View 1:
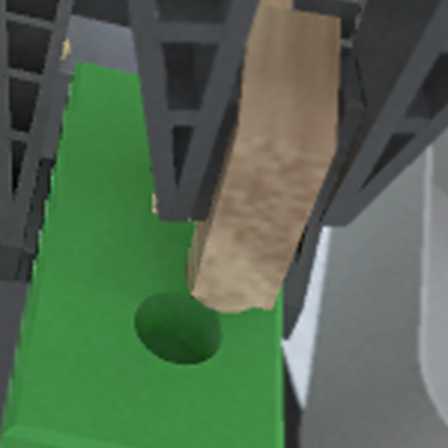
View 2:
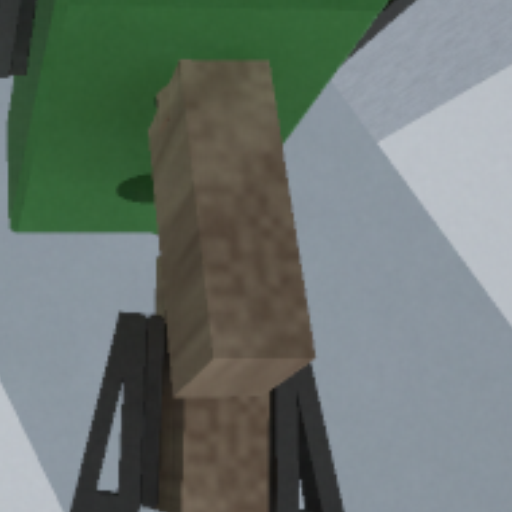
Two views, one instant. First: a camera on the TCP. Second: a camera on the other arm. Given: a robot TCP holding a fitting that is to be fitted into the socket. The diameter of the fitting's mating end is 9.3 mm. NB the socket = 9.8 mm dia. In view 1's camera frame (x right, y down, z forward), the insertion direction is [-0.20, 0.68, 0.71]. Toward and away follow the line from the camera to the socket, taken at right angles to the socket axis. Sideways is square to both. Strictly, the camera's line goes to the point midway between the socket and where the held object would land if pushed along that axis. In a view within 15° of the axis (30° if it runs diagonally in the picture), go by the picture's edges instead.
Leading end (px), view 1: [225, 277]
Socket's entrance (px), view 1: [178, 327]
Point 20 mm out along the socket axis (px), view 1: [228, 203]
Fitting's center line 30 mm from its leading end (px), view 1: [281, 105]
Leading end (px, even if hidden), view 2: [211, 181]
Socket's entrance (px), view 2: [157, 188]
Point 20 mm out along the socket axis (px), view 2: [174, 360]
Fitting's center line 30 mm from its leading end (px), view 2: [204, 468]
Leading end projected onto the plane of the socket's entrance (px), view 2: [209, 166]
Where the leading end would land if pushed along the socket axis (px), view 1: [221, 288]
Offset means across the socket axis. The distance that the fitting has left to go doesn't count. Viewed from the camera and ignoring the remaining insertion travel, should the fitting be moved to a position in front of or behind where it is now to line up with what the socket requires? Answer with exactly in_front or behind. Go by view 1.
in_front
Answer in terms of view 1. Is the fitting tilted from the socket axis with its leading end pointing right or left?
Right
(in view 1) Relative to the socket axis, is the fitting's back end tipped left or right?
Left
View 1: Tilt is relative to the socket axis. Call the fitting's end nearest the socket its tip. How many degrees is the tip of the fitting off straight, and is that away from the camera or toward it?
10°, away from the camera
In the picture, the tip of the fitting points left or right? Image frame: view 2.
right
